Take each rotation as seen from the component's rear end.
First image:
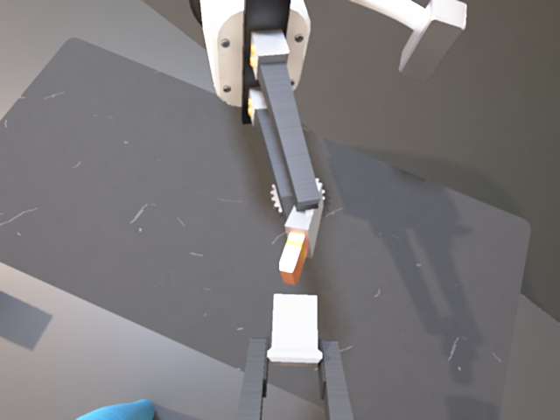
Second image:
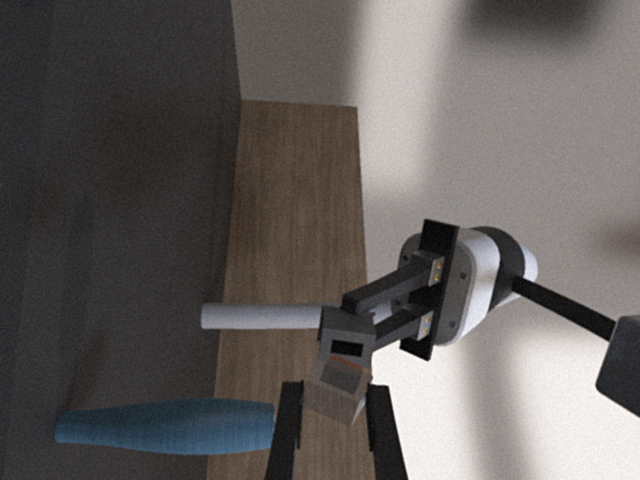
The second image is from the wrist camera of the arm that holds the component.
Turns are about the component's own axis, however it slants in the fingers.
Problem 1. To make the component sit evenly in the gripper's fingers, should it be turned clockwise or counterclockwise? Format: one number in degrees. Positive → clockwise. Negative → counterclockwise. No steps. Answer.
-18.4
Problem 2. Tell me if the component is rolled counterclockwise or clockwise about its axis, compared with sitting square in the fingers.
clockwise
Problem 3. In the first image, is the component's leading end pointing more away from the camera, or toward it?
toward
